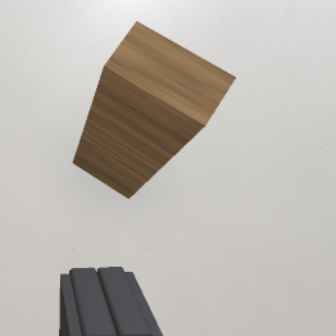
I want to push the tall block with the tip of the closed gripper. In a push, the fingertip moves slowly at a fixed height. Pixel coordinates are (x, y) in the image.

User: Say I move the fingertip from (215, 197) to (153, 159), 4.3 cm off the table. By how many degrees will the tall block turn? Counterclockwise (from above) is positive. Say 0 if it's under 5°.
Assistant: 0
